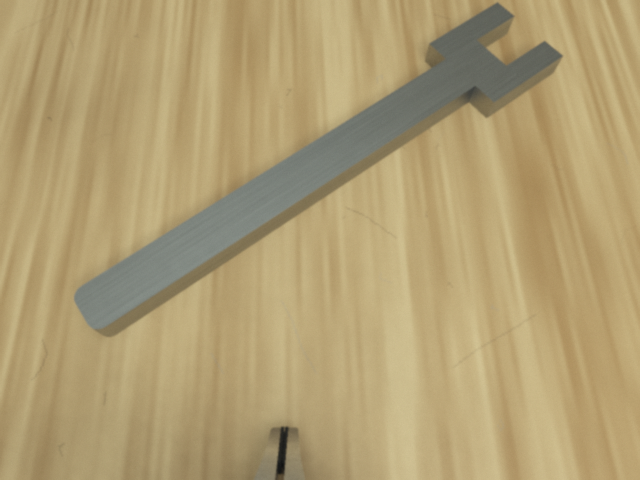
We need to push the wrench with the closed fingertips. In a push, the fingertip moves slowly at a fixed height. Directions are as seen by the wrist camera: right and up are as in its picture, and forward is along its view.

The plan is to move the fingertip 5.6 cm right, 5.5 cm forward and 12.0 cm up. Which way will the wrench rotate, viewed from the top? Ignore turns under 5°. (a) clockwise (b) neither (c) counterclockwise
c

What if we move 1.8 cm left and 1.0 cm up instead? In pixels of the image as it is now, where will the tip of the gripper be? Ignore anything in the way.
(225, 400)
